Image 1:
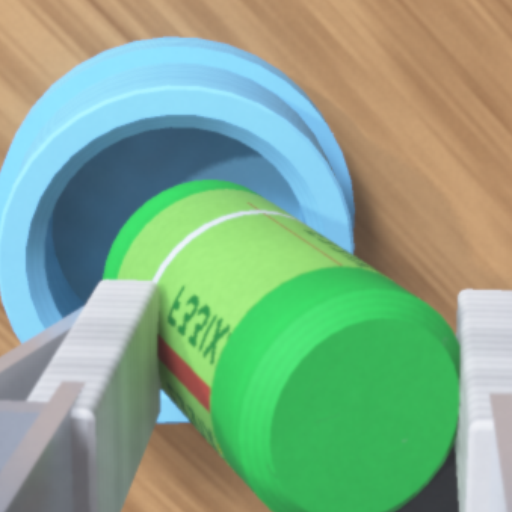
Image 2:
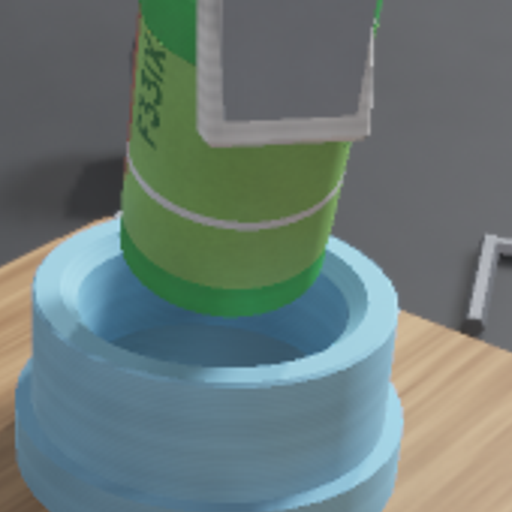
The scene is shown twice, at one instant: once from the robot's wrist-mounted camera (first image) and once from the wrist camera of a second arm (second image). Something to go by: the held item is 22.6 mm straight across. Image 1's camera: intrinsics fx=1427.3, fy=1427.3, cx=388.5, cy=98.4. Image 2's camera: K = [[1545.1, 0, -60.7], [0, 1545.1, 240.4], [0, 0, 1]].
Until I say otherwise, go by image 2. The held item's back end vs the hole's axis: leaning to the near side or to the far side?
Near side

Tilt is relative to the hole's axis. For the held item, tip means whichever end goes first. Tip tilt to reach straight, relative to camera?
19° toward the camera.

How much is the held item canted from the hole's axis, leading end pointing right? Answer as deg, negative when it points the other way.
-4

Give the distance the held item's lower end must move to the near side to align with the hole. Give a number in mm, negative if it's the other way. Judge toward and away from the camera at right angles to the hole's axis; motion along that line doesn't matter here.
-2

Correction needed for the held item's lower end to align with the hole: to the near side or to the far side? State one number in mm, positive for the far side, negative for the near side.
2
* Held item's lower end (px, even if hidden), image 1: [194, 271]
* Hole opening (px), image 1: [178, 259]
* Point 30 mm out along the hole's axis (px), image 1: [182, 357]
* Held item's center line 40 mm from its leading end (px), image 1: [350, 405]
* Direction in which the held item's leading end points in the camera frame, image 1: [-0.47, -0.19, 0.86]
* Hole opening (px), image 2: [211, 287]
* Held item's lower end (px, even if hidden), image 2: [219, 253]
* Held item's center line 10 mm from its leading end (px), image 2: [229, 189]
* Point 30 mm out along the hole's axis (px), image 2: [226, 39]
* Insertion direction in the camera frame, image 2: [0.03, 0.89, 0.46]
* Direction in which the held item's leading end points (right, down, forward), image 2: [0.02, 0.69, 0.72]
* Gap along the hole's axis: 5 mm
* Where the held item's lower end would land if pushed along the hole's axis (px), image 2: [216, 294]
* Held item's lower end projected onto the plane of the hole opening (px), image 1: [193, 257]

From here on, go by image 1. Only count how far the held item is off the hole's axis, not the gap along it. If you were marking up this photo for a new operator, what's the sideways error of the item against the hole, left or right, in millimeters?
Right, 2 mm
